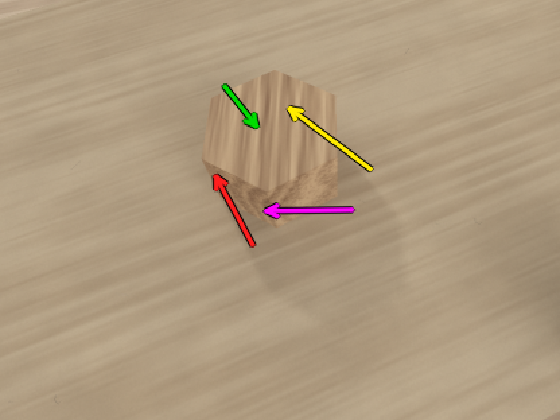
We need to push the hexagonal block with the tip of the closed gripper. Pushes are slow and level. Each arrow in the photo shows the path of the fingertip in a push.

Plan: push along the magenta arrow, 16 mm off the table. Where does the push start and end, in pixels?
From (352, 209) to (266, 211)

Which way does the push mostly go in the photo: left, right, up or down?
left

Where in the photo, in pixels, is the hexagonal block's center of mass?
(275, 148)

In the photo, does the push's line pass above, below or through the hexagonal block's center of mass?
Below it

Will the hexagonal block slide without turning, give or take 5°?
No.
